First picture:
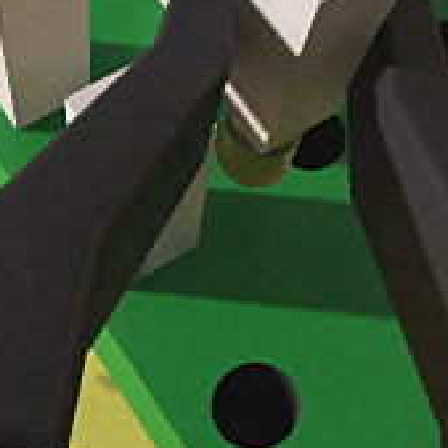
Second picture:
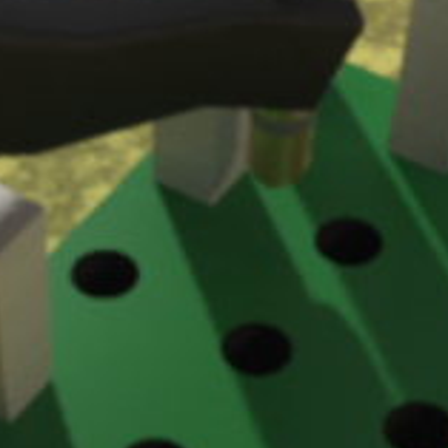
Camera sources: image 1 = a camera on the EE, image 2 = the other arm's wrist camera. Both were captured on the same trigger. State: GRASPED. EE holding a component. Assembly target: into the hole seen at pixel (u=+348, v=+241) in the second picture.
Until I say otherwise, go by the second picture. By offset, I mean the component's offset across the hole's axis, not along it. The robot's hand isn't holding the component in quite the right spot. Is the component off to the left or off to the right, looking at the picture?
It's off to the left.

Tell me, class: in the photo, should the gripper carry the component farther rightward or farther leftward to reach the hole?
It should carry it farther rightward.

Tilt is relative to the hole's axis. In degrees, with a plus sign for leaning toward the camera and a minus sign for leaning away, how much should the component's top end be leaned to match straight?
-4°

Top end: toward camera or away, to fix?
away

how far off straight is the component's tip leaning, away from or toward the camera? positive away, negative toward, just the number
+4°

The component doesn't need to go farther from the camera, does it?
No, it doesn't.

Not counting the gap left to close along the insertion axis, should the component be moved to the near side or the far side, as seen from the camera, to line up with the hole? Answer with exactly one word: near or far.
near
